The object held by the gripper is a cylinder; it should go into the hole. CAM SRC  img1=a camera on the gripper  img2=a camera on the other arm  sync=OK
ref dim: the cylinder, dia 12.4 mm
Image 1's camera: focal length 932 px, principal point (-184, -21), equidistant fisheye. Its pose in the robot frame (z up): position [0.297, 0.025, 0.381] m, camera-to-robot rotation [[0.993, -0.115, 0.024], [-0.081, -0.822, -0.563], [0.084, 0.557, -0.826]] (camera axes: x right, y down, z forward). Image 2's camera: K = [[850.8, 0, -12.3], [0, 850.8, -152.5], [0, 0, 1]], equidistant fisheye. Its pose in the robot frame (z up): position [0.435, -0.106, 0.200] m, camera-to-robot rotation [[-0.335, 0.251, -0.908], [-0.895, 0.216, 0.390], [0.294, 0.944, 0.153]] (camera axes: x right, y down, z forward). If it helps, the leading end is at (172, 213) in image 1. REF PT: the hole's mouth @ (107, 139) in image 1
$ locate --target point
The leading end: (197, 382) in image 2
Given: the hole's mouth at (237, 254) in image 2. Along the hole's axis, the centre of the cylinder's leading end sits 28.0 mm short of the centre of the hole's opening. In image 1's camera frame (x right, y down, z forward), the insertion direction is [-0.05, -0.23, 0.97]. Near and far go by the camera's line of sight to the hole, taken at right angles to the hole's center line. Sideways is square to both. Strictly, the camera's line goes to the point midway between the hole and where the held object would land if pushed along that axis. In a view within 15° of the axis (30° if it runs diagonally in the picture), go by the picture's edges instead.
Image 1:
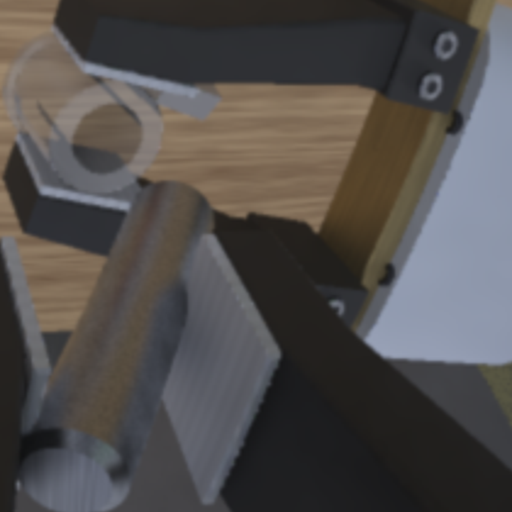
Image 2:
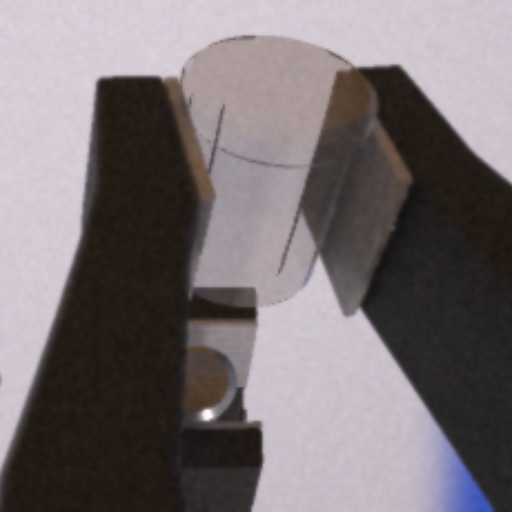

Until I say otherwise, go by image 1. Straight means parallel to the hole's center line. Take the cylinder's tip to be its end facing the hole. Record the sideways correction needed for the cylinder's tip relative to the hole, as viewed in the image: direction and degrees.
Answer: Left, 27.2°
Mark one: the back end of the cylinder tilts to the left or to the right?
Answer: left
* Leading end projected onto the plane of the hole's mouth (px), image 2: (236, 255)
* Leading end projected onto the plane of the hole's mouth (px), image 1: (108, 138)
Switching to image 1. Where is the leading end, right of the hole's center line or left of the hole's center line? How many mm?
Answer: Right, 0.2 mm
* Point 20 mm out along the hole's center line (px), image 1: (151, 190)
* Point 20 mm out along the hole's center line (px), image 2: (208, 349)
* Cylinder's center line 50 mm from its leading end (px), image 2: (187, 408)
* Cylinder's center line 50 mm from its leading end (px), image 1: (76, 459)
